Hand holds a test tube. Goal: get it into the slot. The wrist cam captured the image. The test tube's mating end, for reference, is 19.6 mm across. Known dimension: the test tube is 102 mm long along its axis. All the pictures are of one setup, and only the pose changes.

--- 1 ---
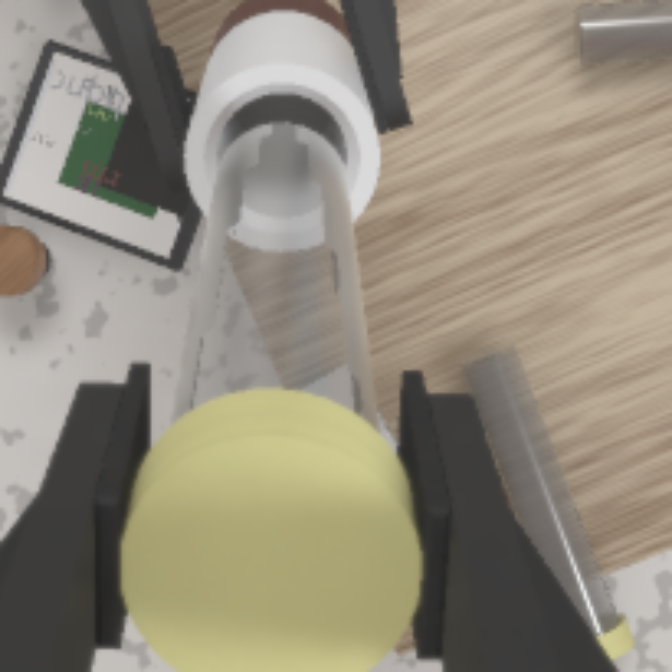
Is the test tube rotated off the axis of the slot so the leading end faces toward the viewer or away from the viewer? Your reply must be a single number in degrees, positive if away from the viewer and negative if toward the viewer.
0

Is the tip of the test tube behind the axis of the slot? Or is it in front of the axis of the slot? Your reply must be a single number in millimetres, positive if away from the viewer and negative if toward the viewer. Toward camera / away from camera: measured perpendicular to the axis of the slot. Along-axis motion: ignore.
0.0
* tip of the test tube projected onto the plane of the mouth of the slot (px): (281, 159)

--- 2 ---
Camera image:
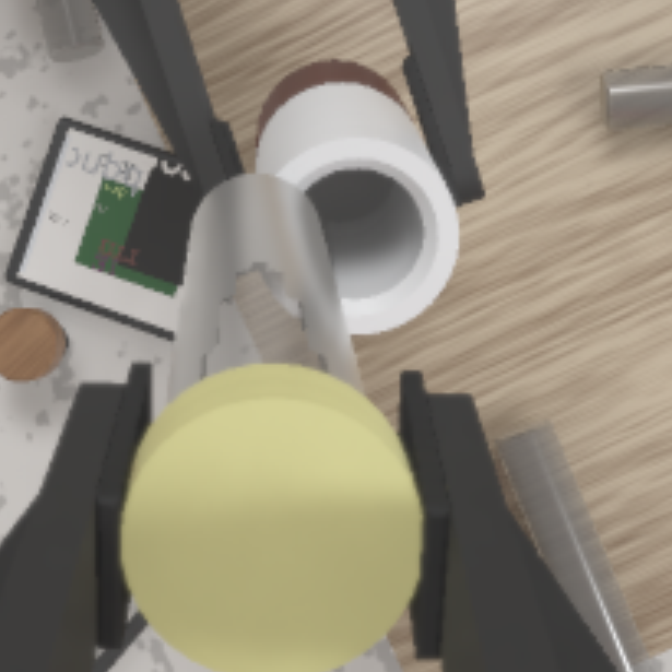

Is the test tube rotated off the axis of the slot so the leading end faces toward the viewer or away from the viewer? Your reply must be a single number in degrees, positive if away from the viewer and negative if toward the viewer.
3

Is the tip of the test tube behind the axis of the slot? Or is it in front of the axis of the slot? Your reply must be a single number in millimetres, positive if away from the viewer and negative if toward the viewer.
-2.0
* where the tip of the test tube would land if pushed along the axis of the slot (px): (256, 235)

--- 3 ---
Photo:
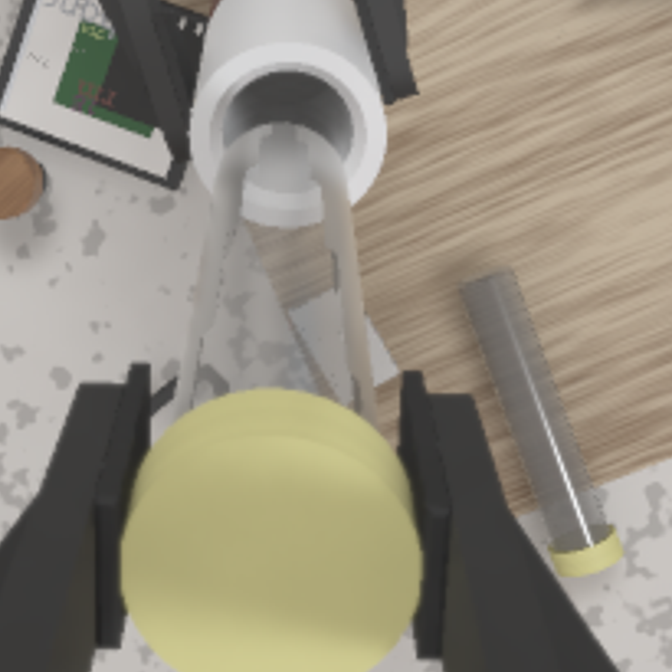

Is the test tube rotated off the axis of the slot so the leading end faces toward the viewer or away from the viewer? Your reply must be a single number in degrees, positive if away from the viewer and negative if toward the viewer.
5

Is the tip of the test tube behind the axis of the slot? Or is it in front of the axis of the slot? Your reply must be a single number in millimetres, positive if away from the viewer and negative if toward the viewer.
2.7
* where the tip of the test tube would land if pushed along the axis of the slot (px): (281, 153)

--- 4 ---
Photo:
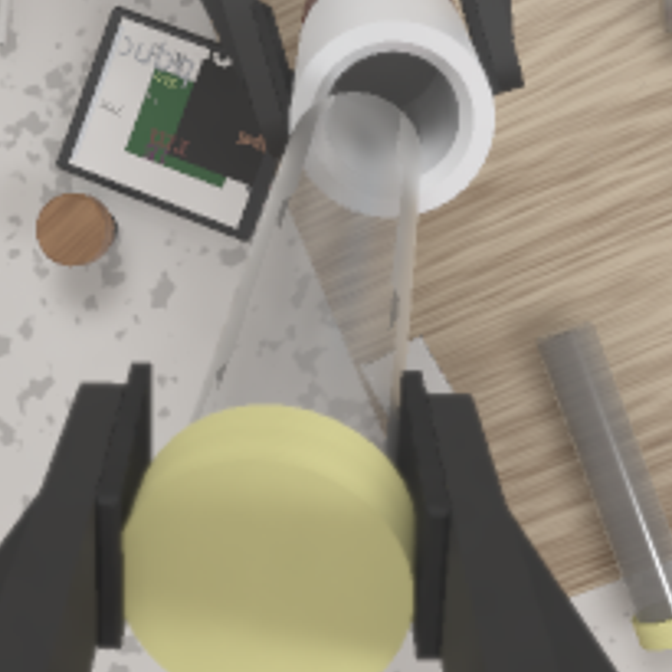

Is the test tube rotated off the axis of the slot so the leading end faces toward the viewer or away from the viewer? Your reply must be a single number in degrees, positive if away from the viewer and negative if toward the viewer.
-2

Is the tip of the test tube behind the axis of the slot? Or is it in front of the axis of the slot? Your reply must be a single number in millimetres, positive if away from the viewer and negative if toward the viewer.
2.3
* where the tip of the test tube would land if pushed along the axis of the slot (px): (354, 139)

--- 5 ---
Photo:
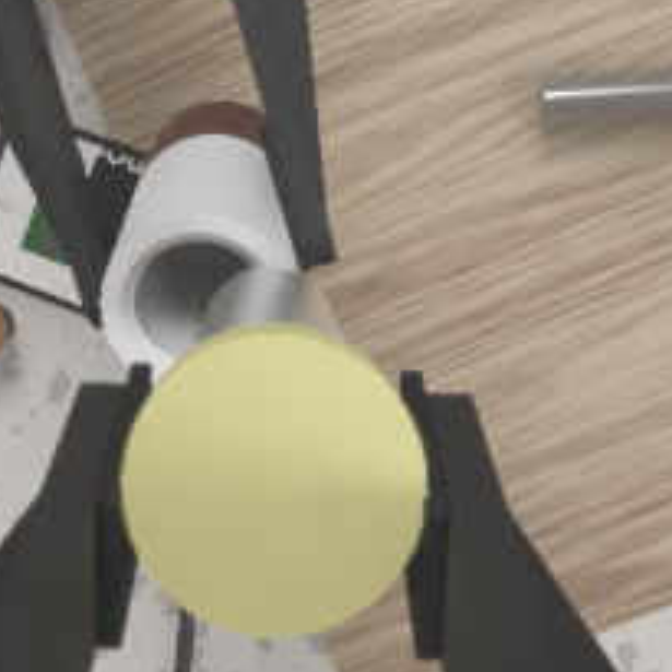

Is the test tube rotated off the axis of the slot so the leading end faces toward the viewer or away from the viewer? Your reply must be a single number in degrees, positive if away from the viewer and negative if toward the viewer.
16
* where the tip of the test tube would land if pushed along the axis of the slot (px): (269, 310)

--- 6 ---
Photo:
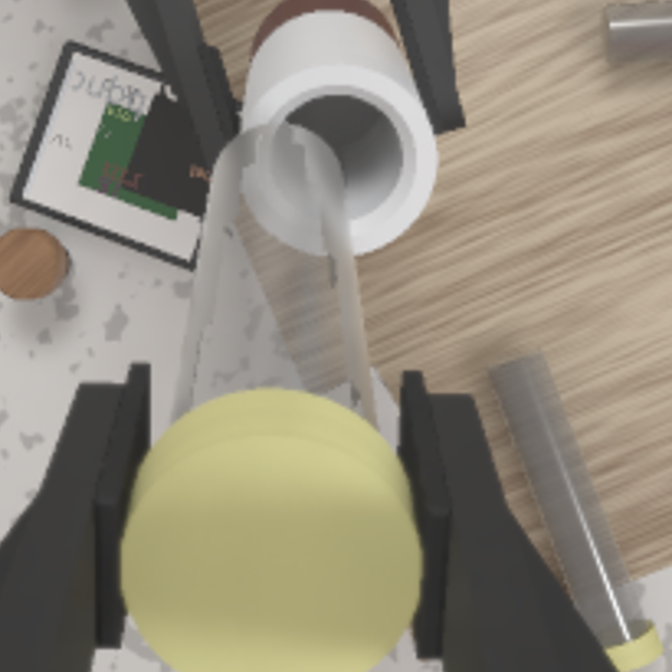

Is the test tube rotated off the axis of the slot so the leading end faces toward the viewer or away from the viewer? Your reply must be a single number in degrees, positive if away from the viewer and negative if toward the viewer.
0

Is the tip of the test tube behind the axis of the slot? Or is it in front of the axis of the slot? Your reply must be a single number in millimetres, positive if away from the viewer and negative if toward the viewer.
0.5
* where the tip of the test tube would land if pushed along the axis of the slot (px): (278, 168)

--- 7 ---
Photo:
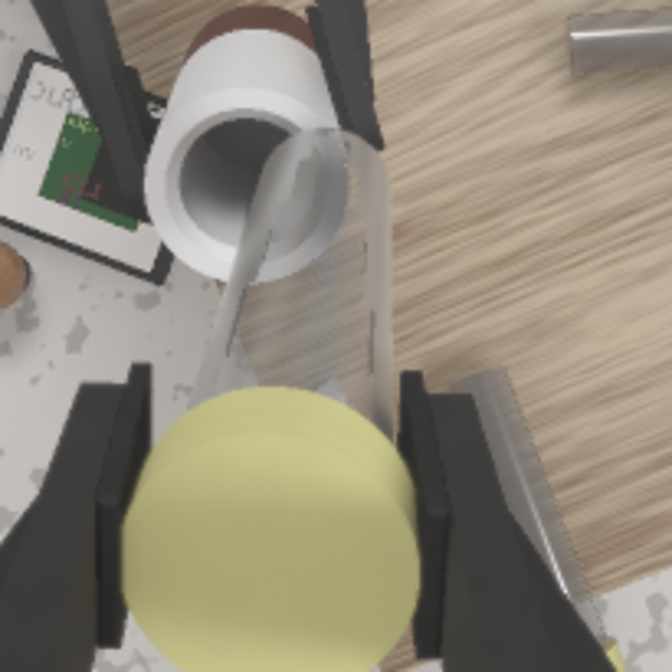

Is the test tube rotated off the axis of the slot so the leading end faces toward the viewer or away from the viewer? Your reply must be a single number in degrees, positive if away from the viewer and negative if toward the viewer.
0

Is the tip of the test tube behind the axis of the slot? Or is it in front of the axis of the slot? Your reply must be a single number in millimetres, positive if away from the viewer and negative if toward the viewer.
-0.8
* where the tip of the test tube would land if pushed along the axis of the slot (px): (324, 183)

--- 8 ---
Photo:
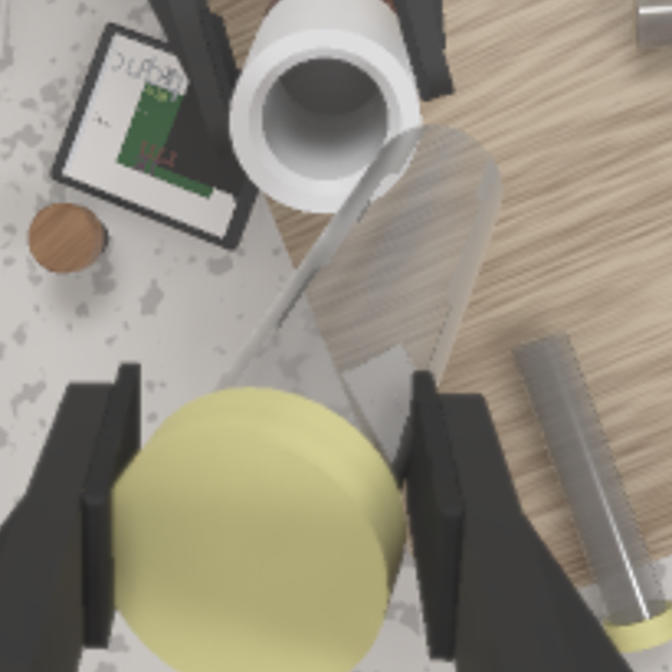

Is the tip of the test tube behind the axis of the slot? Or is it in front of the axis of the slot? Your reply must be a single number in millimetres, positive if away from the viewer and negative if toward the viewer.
4.6
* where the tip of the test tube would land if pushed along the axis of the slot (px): (429, 146)
